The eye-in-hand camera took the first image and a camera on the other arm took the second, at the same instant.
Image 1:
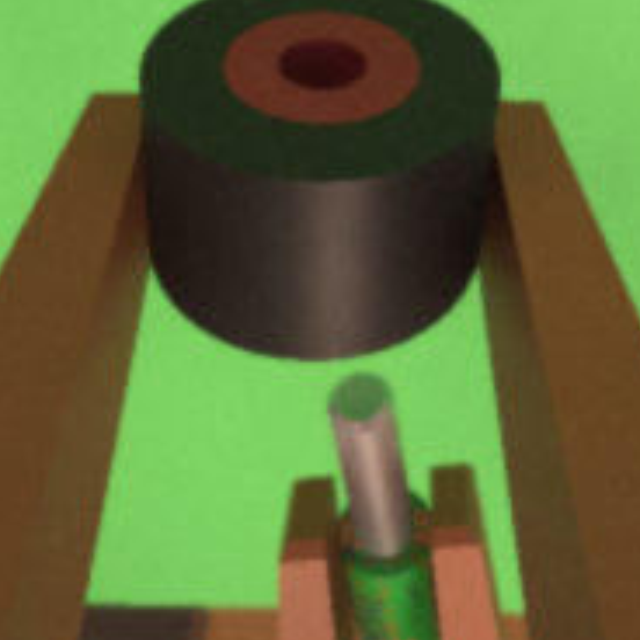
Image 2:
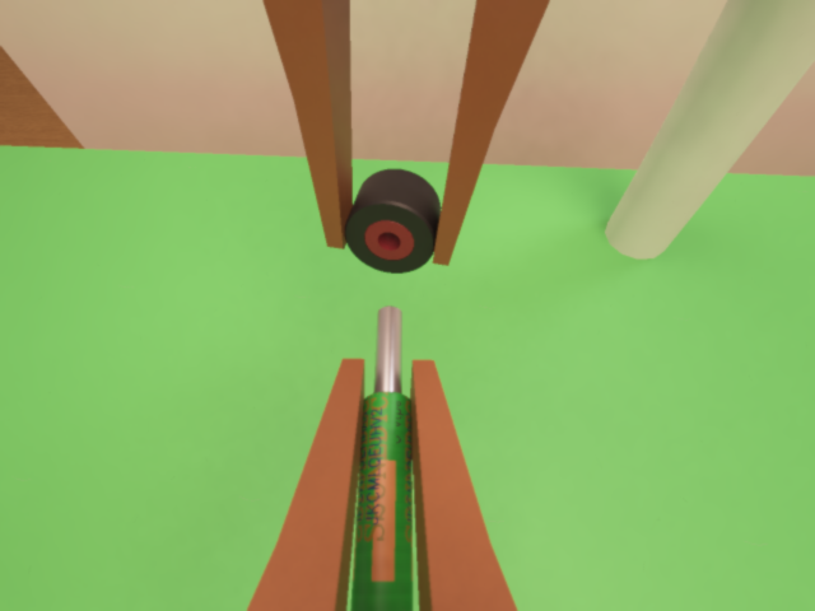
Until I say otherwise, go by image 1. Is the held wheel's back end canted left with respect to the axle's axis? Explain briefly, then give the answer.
Leading end at [317, 235]
20 mm back along its center line: [322, 80]
If it were straight, that would be at [288, 95]
The difference has a component of 35.9 px right
At about 10.4 px/mm, that's 35.9 / 10.4 = 3.5 mm
Its back end leans asin(3.5 / 20) = 10° that way, so its leading end points left
=> No
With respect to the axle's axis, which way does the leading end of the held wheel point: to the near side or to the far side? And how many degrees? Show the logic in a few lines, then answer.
If it were straight, the held wheel would be seen about 42° from end-on
It's seen about 47° from end-on
Its back end leans 47 - 42 = 5° to the far side, so its leading end points to the near side
=> 5 degrees to the near side
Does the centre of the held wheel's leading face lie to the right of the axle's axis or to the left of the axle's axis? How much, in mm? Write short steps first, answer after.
Leading end at [317, 235], axle at [359, 397]
Gap along the axis ≈ 30.7 mm
Pushed straight on, it lands at [351, 404]
Its miss has a component of 9.4 px left
Scale that way ≈ 8.26 px/mm
Offset = 9.4 / 8.26 = 1.1 mm
=> 1.1 mm left
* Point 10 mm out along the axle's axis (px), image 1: [349, 347]
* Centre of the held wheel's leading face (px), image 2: [389, 241]
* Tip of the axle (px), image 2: [389, 311]
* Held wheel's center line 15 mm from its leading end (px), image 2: [395, 217]
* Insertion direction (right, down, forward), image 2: [0.00, 0.82, -0.57]
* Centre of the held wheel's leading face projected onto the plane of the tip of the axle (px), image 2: [387, 309]
